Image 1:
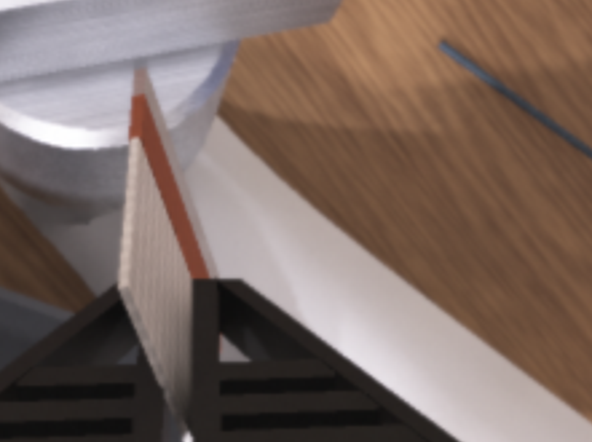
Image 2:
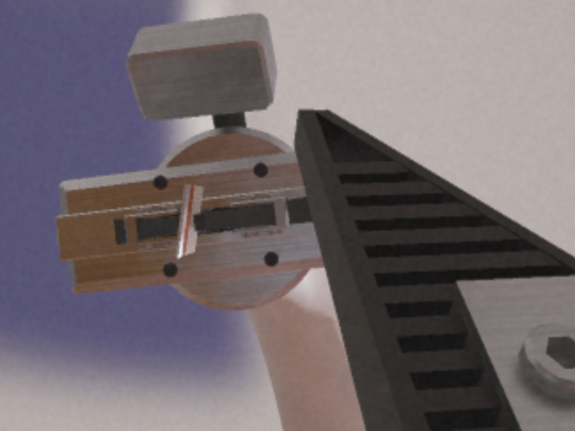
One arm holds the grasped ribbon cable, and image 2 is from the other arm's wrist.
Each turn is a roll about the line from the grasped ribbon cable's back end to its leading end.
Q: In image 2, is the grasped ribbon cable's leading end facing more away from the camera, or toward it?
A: toward
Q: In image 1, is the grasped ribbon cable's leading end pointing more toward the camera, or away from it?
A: away
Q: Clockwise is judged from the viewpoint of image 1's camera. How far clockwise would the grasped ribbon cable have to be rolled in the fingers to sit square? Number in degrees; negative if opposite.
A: 14
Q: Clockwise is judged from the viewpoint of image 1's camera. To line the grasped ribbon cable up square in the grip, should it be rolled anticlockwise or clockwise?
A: clockwise
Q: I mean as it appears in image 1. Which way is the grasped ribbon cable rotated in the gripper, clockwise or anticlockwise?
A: anticlockwise
